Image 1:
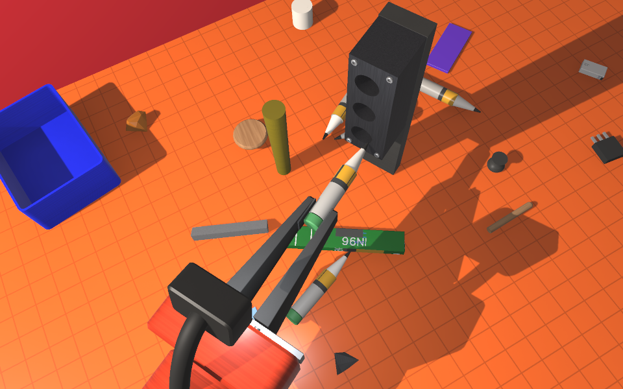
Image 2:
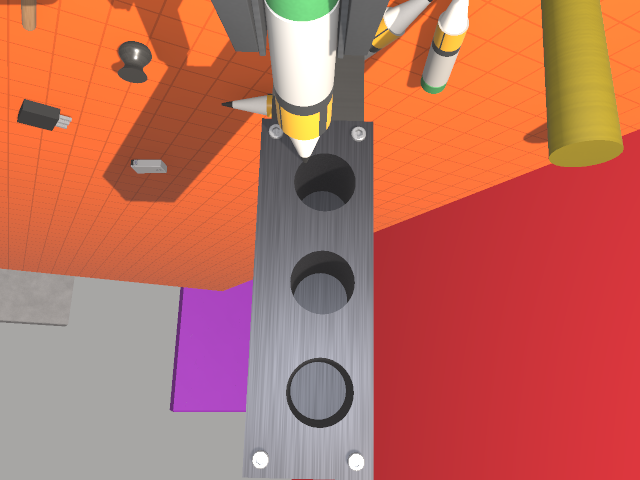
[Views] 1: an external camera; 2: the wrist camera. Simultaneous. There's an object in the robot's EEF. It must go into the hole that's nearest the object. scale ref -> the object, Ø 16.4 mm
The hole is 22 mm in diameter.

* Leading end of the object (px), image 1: (367, 143)
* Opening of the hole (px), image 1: (361, 135)
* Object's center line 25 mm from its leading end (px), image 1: (353, 164)
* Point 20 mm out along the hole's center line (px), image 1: (349, 151)
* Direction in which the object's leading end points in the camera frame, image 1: [0.55, -0.78, 0.30]
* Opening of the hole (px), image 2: (324, 181)
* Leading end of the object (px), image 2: (305, 161)
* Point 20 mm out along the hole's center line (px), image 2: (326, 160)
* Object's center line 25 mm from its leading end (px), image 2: (304, 127)
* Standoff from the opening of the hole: 0.2 mm
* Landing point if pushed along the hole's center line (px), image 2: (305, 161)
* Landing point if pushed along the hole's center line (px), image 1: (367, 143)
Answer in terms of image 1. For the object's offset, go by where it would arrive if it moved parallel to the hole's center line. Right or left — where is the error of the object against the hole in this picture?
Right
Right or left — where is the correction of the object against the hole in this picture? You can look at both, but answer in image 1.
Left
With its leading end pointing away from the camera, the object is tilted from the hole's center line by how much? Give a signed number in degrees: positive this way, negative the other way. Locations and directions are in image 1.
-2
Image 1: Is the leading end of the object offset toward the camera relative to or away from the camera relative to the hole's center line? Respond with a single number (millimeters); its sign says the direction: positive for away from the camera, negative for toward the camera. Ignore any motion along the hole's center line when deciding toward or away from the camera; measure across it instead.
5.7
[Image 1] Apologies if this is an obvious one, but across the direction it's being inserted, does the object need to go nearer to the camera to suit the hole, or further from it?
nearer
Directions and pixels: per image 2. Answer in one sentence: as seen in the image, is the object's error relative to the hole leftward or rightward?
Its error is leftward.
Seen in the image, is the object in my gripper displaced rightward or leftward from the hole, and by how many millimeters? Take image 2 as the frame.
Leftward, 7.3 mm
